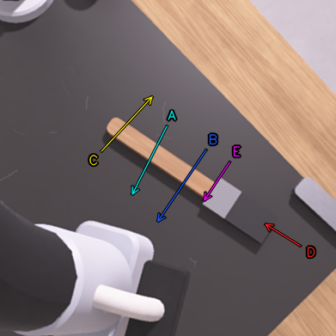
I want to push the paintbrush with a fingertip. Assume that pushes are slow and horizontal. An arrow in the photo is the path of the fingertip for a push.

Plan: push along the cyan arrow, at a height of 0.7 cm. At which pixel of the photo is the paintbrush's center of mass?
[199, 184]

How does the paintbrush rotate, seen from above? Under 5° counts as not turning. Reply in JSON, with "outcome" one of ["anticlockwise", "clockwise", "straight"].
{"outcome": "anticlockwise"}
